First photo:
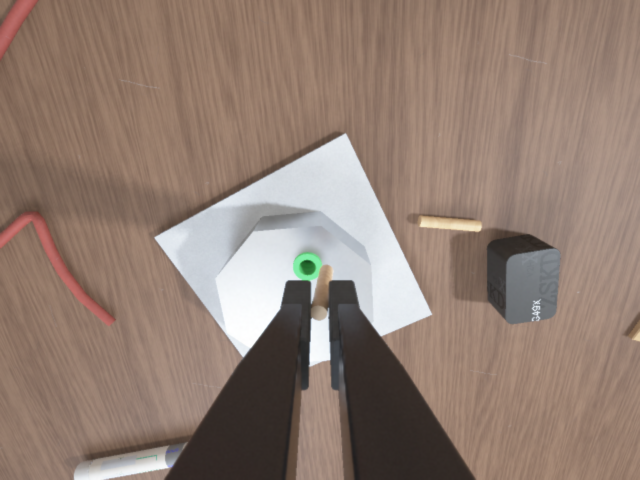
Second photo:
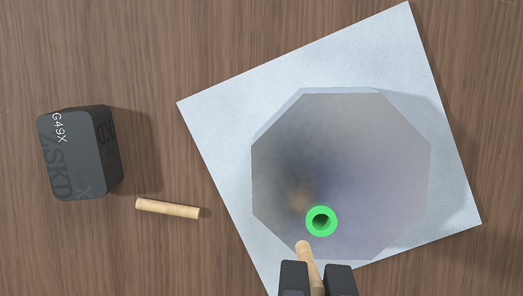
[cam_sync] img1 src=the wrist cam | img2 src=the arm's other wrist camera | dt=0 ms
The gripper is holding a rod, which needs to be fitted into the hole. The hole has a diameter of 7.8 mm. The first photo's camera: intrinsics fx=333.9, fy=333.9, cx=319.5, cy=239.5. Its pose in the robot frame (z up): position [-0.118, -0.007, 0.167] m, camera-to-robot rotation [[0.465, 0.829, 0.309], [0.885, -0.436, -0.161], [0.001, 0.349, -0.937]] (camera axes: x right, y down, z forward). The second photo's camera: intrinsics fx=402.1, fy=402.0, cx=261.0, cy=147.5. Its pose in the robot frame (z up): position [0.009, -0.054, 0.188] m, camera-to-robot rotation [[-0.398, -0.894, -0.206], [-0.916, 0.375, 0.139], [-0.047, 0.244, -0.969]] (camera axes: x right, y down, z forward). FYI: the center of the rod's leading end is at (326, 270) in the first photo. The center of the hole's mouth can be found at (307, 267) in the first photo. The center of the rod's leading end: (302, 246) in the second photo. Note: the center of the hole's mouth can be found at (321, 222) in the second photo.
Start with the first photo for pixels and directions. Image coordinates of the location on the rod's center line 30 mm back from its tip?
(318, 311)

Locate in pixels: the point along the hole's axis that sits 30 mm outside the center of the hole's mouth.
(304, 302)

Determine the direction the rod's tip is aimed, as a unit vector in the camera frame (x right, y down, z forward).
[0.10, -0.35, 0.93]

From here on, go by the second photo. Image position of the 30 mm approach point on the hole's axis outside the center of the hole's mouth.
(329, 259)

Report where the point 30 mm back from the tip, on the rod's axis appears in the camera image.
(316, 292)

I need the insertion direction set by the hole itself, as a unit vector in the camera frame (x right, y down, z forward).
[0.05, -0.24, 0.97]

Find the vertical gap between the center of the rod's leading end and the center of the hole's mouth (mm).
13.5 mm

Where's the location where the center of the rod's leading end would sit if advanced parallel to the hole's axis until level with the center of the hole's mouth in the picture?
(300, 231)

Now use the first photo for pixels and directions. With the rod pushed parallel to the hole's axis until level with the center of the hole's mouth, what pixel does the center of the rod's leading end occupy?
(325, 257)

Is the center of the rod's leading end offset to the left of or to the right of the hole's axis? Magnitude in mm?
right, 8.2 mm

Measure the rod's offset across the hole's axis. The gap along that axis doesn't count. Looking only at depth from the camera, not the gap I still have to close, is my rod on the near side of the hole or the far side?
It's on the near side.
